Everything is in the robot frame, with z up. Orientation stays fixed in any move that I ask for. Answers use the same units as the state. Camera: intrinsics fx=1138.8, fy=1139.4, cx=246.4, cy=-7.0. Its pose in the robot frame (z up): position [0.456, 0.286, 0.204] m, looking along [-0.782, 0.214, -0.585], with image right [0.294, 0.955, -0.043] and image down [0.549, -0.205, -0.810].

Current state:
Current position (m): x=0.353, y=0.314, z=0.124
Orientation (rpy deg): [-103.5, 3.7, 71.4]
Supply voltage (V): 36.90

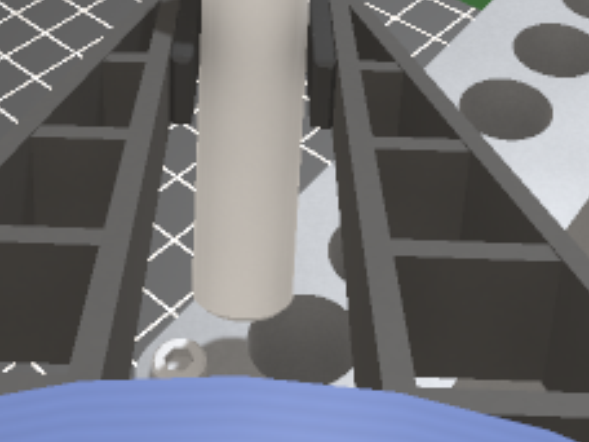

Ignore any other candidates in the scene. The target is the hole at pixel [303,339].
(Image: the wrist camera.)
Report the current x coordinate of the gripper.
0.353 m
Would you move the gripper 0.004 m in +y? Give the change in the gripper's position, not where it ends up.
x=0.000, y=0.004, z=0.000
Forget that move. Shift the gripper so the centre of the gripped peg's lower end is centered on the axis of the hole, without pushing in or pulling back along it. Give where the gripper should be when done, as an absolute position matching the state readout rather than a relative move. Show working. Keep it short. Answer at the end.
Now at x=0.353, y=0.314, z=0.124
Move by x=0.002, y=0.007, z=0.000
x: 0.353 + 0.002 = 0.355
y: 0.314 + 0.007 = 0.321
z: 0.124 + 0.000 = 0.124
Answer: x=0.355, y=0.321, z=0.124
